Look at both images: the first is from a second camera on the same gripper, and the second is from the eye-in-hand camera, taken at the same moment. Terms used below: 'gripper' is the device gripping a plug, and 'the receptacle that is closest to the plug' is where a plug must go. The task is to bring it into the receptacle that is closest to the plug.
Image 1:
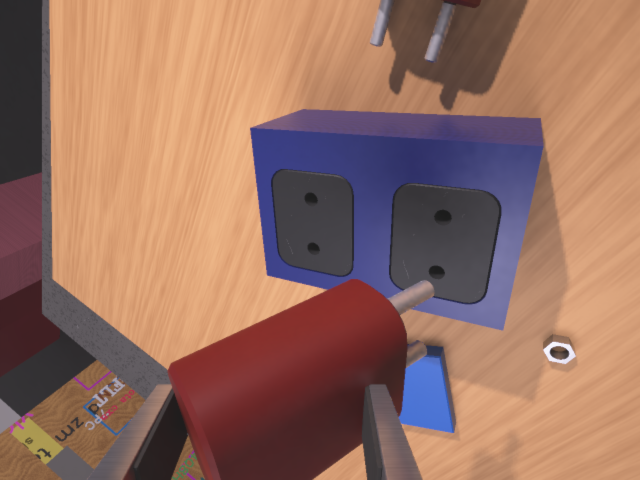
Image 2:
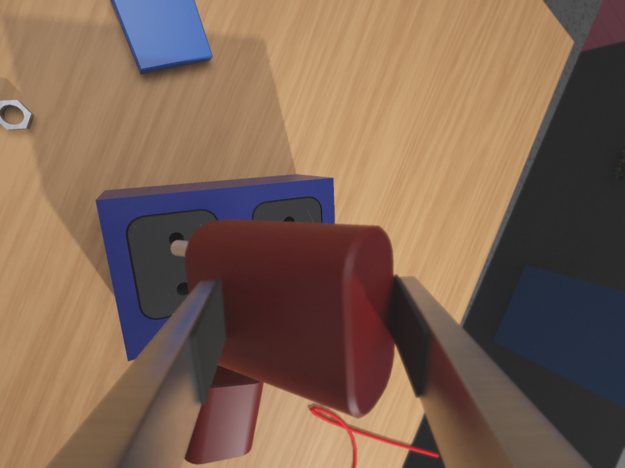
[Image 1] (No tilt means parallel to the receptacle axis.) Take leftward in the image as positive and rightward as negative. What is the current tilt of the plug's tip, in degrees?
-29°
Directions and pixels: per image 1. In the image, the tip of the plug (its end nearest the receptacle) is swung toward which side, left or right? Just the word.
right
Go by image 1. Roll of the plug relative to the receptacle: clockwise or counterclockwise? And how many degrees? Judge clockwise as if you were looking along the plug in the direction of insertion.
clockwise, 2°
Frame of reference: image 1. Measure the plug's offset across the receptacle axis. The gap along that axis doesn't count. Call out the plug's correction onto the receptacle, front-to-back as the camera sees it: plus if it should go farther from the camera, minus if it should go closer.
-3.8 mm
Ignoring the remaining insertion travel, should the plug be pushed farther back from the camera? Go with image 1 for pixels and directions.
No.
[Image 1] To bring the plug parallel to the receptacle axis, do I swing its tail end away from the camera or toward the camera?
toward
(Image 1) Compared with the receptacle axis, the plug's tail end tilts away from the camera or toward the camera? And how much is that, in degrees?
away, 9°
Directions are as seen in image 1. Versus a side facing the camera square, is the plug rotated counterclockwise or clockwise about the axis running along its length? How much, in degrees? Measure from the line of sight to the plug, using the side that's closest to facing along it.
counterclockwise, 36°
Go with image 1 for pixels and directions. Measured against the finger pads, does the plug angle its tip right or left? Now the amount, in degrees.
right, 55°
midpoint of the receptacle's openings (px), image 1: [439, 245]
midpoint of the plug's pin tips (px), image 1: [425, 318]
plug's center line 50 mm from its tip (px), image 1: [239, 429]
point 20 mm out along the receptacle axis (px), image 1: [425, 278]
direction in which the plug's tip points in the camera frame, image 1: [0.82, -0.32, 0.48]
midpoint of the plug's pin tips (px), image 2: [181, 281]
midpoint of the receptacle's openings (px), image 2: [180, 264]
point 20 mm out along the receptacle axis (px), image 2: [187, 281]
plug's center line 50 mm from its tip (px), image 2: [338, 313]
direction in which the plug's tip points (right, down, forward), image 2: [-0.83, -0.05, 0.55]
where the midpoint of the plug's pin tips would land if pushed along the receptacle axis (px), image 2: [170, 253]
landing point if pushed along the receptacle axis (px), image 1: [446, 260]
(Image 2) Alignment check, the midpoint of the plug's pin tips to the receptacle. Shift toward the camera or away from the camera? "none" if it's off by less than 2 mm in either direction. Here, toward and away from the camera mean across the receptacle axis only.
away
